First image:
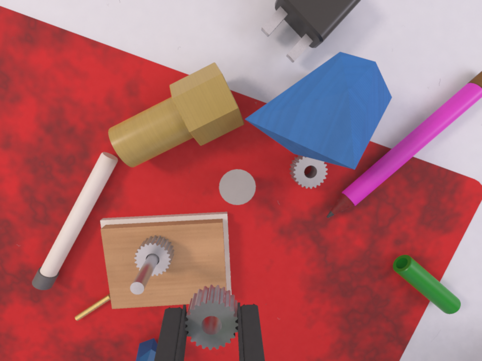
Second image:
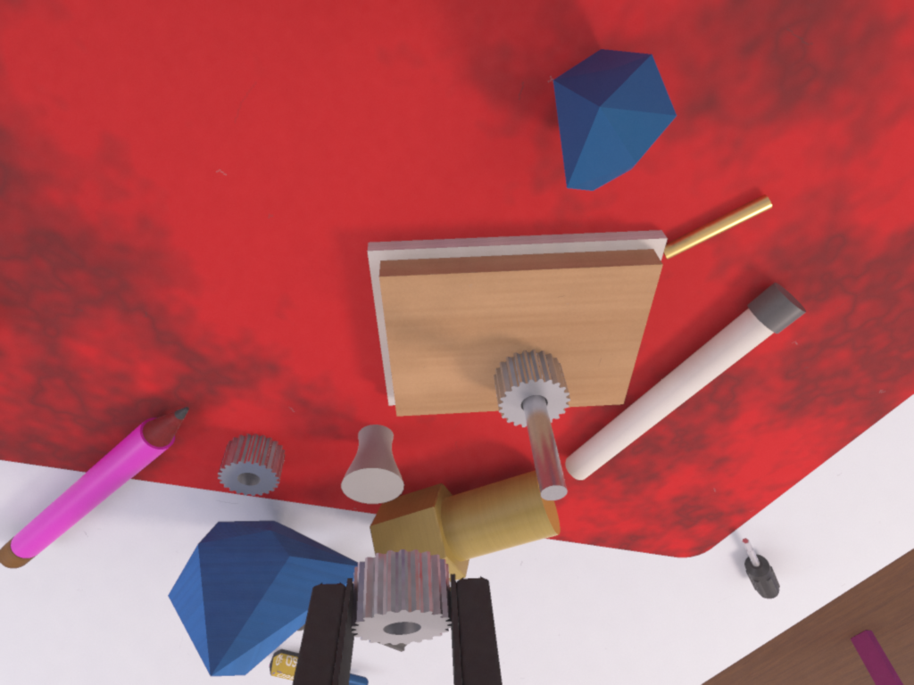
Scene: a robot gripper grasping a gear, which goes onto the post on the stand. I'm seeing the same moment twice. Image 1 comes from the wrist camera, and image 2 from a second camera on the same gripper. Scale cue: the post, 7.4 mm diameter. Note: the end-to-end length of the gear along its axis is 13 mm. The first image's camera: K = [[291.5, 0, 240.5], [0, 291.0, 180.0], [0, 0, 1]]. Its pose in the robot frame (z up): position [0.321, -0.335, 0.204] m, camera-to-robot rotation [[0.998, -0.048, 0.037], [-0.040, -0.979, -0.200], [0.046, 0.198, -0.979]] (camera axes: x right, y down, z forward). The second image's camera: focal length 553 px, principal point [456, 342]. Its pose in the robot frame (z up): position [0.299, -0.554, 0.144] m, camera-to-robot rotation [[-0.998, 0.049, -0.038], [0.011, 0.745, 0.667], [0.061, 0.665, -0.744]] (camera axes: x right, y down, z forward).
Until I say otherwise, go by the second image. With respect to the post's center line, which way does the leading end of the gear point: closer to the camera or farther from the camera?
closer

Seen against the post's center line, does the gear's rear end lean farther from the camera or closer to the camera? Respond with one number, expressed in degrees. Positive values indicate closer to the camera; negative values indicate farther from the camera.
-4

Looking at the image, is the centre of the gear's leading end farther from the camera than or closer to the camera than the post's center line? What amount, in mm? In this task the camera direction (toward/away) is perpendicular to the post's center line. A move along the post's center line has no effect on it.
closer, 3.8 mm

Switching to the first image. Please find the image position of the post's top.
[137, 288]

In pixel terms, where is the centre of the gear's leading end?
[213, 307]

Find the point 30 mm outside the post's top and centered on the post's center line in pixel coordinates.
[116, 326]

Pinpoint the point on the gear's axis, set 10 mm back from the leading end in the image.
[212, 320]

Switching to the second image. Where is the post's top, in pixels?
[553, 493]

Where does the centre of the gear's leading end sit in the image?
[401, 570]

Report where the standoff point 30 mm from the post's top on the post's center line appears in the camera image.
[578, 603]

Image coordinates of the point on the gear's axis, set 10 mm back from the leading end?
[402, 612]

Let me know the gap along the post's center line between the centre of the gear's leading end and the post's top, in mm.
19.6 mm

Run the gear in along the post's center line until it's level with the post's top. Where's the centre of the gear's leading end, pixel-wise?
[402, 500]

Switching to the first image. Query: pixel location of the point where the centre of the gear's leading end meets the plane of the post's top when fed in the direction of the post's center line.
[215, 284]

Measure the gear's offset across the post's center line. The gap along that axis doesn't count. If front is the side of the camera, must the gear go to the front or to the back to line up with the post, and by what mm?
To the back, 13.7 mm.

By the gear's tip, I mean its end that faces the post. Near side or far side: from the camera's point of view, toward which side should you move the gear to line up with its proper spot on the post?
Far side

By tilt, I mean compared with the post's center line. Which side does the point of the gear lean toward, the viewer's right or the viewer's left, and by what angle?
The viewer's right, 2°

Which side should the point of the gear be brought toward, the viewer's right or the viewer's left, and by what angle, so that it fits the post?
The viewer's left, 2°
